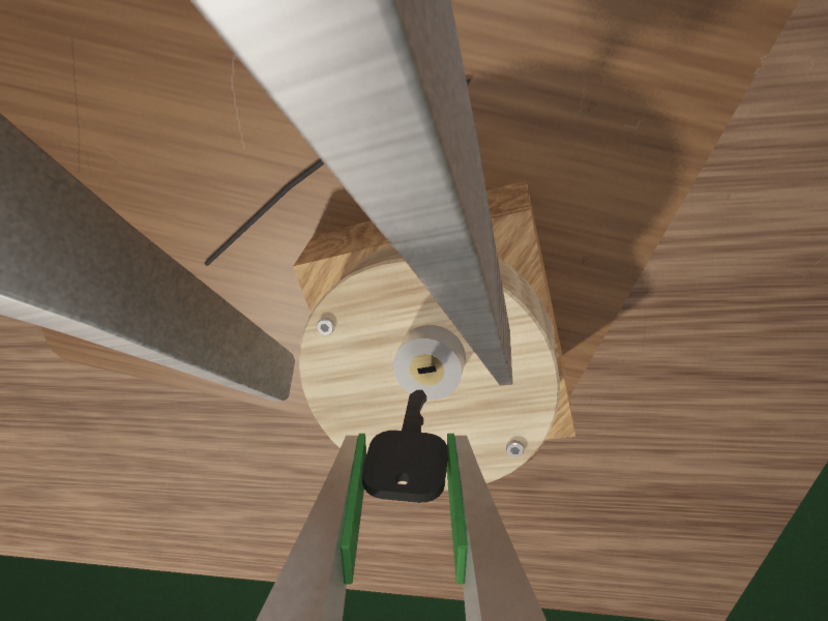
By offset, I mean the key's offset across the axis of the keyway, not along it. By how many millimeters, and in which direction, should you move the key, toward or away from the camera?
5.9 mm toward the camera
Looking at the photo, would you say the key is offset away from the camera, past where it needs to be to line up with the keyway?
Yes
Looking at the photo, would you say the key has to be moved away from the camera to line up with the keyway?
No
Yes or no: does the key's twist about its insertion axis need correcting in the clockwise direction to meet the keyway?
No
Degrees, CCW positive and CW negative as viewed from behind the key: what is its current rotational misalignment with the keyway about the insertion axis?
-17°
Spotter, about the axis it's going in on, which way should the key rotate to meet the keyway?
Counterclockwise
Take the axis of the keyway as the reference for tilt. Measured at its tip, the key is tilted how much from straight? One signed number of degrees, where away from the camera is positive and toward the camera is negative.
-4°
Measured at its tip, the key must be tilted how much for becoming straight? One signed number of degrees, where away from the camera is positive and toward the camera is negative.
+4°
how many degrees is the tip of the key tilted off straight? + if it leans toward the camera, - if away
+4°
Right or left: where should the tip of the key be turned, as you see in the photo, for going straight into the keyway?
right
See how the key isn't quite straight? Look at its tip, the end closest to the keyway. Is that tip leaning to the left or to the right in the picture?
Left
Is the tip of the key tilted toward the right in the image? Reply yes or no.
no
